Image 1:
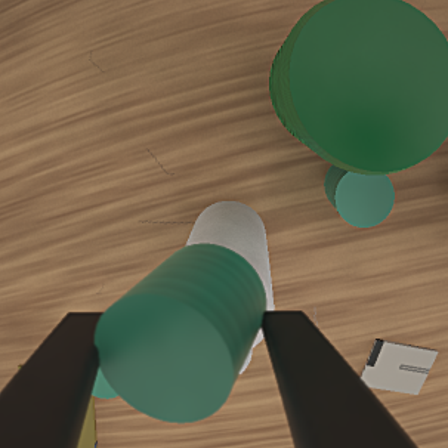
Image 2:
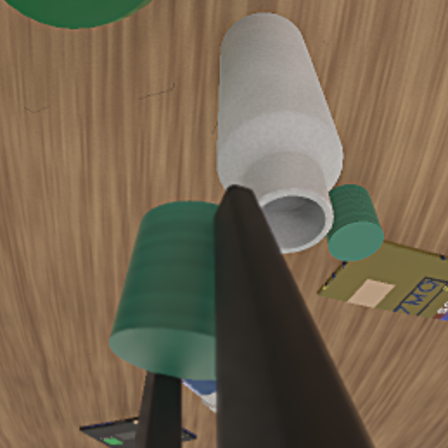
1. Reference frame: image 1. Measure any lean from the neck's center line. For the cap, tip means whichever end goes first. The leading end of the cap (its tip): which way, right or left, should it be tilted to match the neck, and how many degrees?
Left, 13°

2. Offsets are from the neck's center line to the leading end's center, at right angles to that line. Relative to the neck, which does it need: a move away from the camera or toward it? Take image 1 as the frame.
away
